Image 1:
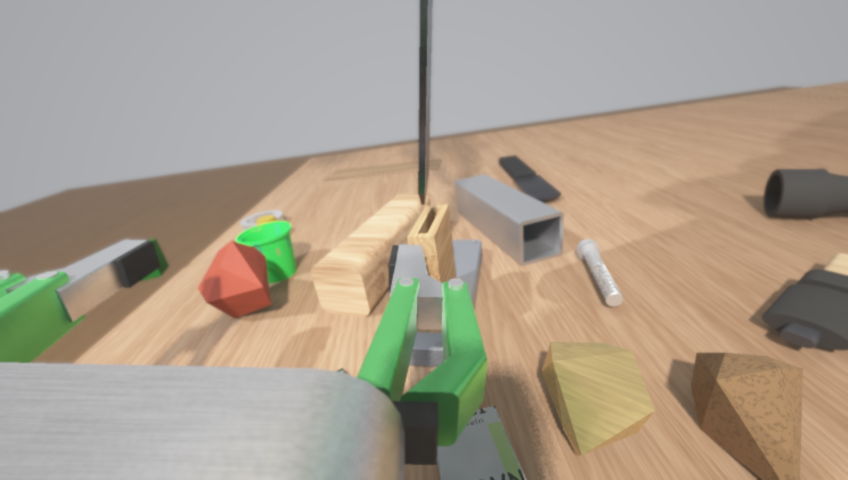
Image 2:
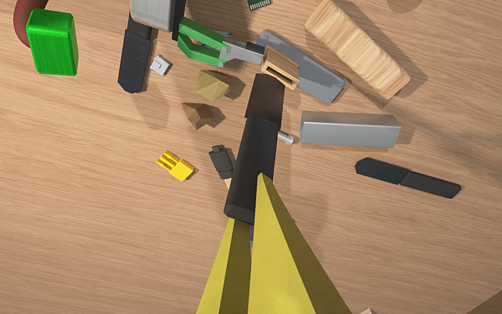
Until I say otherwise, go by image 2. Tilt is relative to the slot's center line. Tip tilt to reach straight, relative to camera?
7° away from the camera.
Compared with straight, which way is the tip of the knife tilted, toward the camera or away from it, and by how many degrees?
Toward the camera, 7°
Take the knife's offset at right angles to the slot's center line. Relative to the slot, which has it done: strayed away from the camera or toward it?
toward
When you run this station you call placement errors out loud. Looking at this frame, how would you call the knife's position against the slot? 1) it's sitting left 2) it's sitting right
1
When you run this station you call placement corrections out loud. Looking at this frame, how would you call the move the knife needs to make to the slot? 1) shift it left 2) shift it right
2
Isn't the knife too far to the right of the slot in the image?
No
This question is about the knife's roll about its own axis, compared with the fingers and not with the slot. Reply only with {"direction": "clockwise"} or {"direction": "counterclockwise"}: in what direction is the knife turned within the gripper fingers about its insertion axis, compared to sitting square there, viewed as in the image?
{"direction": "counterclockwise"}
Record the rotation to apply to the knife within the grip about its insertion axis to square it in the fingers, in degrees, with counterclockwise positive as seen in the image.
-18°
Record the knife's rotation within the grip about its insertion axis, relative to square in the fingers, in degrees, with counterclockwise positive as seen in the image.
+18°
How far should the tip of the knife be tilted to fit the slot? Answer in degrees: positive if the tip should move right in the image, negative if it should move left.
-5°
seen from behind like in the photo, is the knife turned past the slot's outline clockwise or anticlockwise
anticlockwise
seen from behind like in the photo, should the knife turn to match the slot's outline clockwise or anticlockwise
clockwise
